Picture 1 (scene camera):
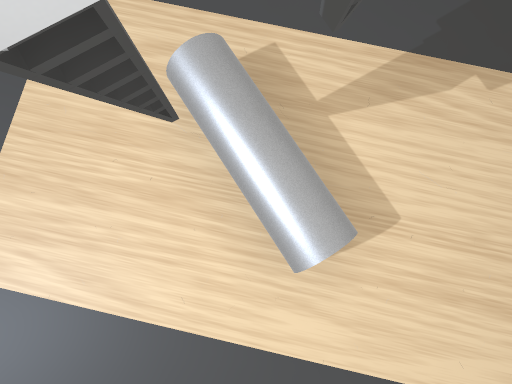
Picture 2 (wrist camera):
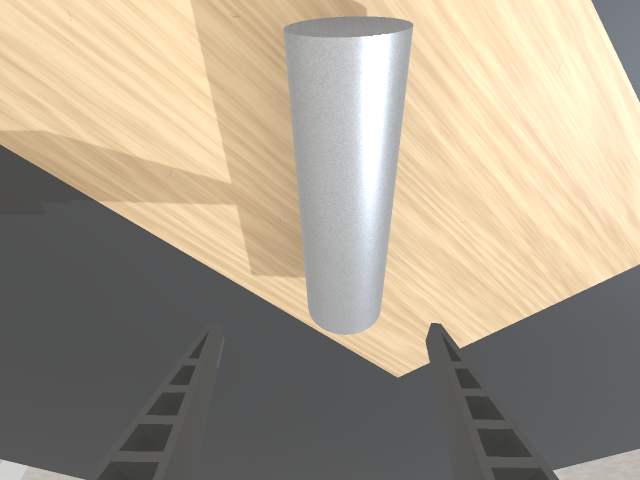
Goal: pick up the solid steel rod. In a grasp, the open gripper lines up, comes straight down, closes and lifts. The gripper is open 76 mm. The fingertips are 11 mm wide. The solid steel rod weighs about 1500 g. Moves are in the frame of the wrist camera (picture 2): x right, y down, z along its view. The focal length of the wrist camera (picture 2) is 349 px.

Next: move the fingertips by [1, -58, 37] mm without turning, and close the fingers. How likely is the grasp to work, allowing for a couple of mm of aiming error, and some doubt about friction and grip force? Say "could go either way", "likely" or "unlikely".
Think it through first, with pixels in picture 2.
Open fingertips: [246, 187] and [406, 188]
Their height above the table: 8 mm
Way in: clear.
The fingers overlap it by 33 mm from their tips.
Width at the pads: 41 mm
Once gripped, the pads press on it head-on.
Weight: about 1500 g
Center of mass: [345, 203], 0 mm horizontally from the middle of where it's gripped
The pads can hold that.
Answer: likely
